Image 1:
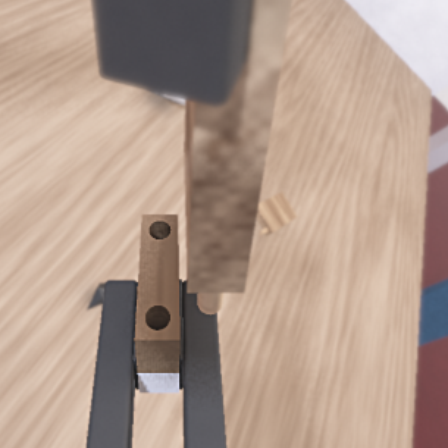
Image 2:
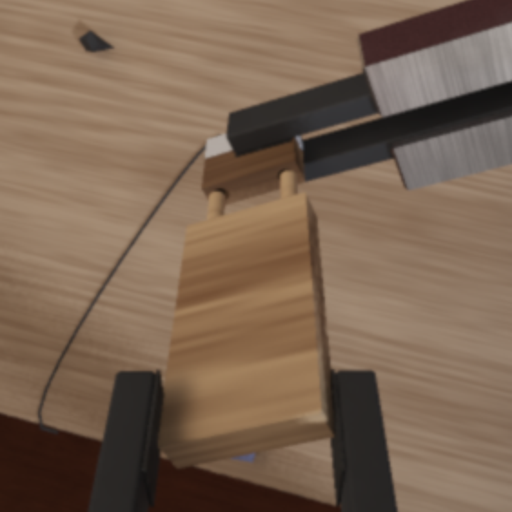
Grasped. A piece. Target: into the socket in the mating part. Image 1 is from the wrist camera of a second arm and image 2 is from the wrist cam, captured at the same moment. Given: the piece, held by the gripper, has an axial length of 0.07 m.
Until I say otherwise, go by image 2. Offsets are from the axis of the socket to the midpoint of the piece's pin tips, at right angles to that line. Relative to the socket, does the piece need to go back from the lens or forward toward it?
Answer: Back from the lens, 10.4 mm.
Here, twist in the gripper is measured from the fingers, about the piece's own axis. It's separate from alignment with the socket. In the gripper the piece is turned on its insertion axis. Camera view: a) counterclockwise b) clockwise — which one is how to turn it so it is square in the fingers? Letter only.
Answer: b
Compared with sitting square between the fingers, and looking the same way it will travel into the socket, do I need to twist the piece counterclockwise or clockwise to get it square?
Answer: clockwise
